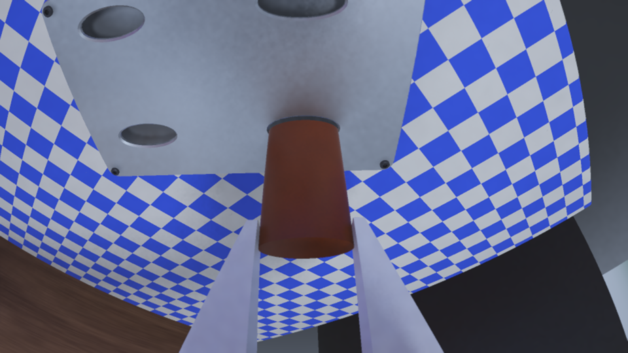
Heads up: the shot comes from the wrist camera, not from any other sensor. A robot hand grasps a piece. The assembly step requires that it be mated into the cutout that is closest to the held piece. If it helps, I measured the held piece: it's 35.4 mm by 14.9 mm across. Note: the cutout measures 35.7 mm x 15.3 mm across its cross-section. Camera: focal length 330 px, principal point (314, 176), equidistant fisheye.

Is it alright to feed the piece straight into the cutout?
Yes. It's lined up and straight, so push it straight in.
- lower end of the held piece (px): (303, 131)
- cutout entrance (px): (303, 129)
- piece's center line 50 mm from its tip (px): (305, 209)
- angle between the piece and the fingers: 0°
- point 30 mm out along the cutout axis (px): (304, 170)
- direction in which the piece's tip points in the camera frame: [-0.04, -0.72, 0.70]
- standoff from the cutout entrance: 2.3 mm
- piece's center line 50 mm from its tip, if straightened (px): (305, 210)
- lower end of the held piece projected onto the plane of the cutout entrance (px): (303, 129)
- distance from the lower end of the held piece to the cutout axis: 0.0 mm
